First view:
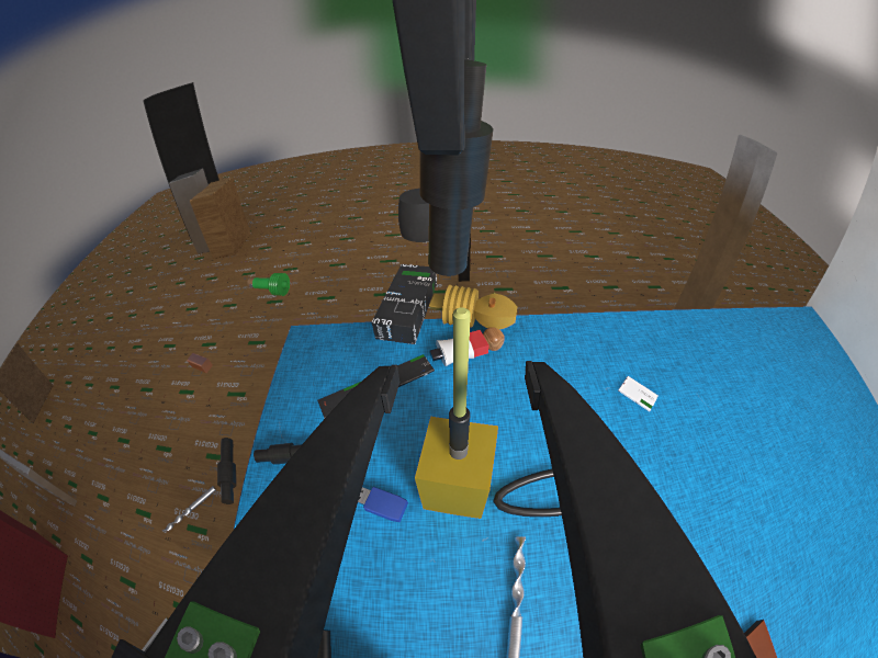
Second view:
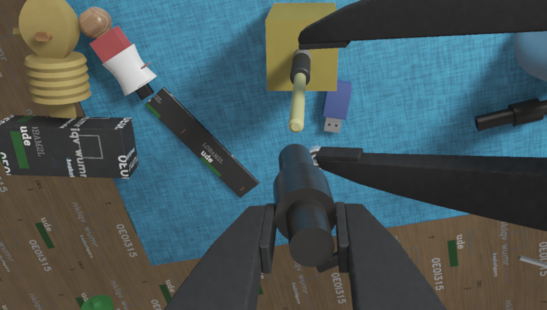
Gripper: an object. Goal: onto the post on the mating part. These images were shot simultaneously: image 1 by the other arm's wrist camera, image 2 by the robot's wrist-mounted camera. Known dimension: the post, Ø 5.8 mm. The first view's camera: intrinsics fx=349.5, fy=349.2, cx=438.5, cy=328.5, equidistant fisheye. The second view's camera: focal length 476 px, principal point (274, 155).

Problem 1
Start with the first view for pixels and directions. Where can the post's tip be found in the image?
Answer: (461, 310)
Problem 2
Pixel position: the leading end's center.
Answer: (447, 263)
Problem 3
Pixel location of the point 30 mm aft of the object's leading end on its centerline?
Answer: (453, 173)
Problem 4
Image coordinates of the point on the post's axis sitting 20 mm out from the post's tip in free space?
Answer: (462, 260)
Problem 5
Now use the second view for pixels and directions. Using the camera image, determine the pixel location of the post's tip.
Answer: (295, 127)
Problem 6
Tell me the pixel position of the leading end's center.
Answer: (294, 159)
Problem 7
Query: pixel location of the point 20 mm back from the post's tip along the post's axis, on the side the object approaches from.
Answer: (293, 149)
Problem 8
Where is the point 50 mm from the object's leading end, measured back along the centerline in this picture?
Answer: (308, 230)
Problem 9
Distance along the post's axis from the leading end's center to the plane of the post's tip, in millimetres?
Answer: 19 mm
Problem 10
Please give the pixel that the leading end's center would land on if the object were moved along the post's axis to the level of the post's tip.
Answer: (296, 137)
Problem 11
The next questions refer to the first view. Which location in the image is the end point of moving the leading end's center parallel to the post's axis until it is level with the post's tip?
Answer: (448, 309)
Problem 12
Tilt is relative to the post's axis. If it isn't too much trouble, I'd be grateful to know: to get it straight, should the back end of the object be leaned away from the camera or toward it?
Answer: Away
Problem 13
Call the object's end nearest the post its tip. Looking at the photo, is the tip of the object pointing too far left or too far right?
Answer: It's pointing too far left.
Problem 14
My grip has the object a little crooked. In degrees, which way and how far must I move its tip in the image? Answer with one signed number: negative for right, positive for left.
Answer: -4.1°
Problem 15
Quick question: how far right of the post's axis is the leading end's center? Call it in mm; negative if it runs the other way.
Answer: -4
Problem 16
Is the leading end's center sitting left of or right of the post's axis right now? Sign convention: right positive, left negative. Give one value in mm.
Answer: -4
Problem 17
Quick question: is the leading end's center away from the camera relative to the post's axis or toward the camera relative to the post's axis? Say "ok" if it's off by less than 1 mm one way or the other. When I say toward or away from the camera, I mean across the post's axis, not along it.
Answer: ok
